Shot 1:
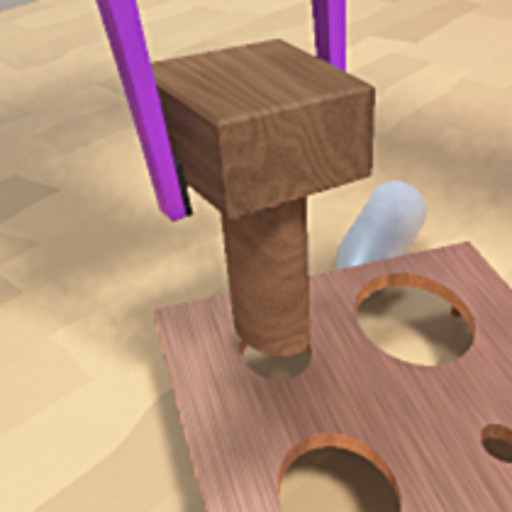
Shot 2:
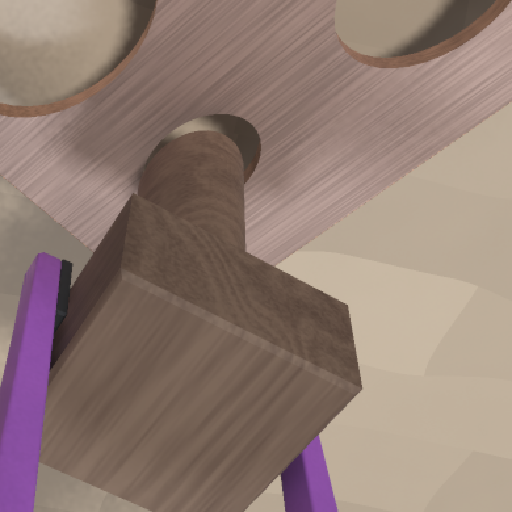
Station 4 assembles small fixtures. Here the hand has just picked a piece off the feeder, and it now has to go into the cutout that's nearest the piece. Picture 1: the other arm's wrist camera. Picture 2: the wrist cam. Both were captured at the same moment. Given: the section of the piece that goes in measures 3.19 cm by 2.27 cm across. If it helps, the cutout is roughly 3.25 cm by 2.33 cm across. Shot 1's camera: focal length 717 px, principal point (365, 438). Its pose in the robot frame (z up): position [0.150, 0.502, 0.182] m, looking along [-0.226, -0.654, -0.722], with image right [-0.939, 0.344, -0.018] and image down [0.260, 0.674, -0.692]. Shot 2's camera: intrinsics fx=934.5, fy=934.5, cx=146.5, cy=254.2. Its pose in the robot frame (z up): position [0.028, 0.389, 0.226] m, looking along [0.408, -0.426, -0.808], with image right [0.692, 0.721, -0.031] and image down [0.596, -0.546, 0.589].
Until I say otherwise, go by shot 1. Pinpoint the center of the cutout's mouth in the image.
(275, 348)
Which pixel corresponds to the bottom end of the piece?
(271, 328)
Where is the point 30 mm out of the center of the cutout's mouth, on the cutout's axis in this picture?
(265, 271)
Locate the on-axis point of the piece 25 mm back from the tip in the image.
(266, 262)
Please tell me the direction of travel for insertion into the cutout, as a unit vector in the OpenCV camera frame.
[0.02, 0.69, 0.72]
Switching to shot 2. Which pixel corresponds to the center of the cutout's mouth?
(200, 165)
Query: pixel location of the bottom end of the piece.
(189, 186)
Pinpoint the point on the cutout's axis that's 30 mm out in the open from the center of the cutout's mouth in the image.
(202, 237)
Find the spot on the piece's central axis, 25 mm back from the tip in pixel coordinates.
(185, 244)
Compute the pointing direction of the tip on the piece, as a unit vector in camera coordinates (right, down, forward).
[0.07, -0.56, 0.83]
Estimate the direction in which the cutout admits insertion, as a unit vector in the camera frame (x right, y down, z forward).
[0.03, -0.59, 0.81]
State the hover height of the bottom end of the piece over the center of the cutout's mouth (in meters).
0.006
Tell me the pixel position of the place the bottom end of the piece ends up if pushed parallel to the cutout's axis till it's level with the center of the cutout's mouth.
(189, 173)
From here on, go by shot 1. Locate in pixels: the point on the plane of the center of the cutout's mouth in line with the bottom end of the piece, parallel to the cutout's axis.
(273, 342)
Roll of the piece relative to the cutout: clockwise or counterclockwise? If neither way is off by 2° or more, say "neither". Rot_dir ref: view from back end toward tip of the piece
Counterclockwise
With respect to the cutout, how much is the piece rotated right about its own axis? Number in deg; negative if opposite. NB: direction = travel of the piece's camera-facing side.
17
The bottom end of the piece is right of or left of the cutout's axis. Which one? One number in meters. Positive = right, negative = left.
0.000
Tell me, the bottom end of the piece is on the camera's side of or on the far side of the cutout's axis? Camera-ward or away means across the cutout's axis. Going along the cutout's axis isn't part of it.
Far side
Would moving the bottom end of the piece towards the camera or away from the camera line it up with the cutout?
Towards
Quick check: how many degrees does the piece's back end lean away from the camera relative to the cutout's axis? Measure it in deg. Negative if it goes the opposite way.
1
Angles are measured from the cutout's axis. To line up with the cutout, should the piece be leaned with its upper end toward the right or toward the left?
Its upper end should be leaned toward the left.
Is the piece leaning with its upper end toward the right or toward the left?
Its upper end is leaning toward the right.
